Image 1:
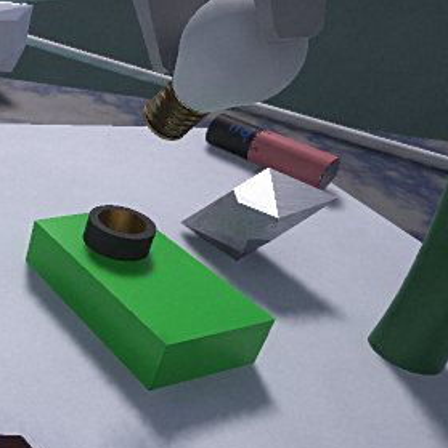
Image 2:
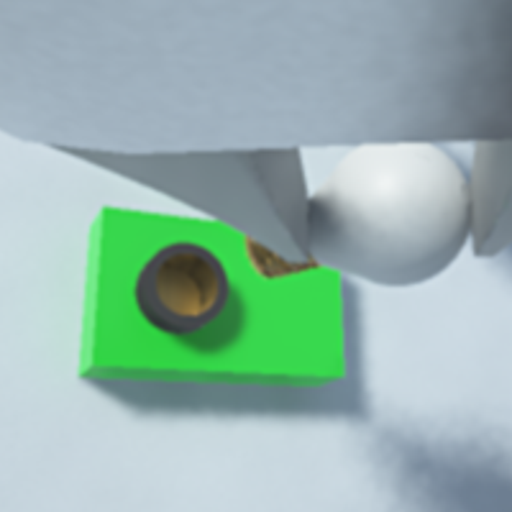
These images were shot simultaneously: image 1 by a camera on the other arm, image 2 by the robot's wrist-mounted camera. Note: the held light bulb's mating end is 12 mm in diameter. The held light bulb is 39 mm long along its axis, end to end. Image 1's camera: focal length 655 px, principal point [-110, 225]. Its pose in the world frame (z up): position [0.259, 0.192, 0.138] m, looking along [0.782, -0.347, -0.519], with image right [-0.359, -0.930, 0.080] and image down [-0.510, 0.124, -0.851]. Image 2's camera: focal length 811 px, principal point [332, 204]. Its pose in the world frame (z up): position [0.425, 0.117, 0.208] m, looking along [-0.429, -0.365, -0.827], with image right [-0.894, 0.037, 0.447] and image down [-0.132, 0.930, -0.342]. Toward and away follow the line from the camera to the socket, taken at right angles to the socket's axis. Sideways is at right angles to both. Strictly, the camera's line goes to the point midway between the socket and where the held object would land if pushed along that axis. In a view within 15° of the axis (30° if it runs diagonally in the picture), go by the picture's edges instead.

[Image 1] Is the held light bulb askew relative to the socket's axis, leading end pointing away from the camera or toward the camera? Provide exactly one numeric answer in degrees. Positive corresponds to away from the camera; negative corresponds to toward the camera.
22
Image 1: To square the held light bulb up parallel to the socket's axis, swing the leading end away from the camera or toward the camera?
toward
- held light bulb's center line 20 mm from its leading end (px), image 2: [361, 221]
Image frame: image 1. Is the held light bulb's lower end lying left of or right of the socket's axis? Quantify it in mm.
right, 2.1 mm
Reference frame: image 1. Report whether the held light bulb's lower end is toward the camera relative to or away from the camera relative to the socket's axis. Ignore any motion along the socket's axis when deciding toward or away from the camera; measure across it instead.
toward
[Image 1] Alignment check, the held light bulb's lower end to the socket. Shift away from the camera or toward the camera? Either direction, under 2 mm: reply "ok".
away
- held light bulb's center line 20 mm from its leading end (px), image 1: [219, 68]
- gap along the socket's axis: 31.4 mm
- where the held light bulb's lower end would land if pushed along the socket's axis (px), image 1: [128, 229]
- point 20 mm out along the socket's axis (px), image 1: [142, 156]
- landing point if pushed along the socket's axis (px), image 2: [207, 292]
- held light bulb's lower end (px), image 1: [162, 122]
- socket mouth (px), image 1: [122, 221]
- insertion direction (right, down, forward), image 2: [-0.45, 0.34, 0.83]
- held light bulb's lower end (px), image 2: [263, 247]
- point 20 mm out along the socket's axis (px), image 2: [219, 255]
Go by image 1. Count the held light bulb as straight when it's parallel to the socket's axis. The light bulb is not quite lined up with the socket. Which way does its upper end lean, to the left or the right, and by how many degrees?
To the right, 23°
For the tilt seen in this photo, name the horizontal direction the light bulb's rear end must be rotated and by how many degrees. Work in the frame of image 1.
Left, 23°
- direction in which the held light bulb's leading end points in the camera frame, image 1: [-0.28, 0.46, 0.84]
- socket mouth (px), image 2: [187, 283]
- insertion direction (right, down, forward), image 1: [-0.08, 0.85, 0.52]
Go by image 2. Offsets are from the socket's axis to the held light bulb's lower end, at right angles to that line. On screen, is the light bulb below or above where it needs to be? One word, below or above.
below
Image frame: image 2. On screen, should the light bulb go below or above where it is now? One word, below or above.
above
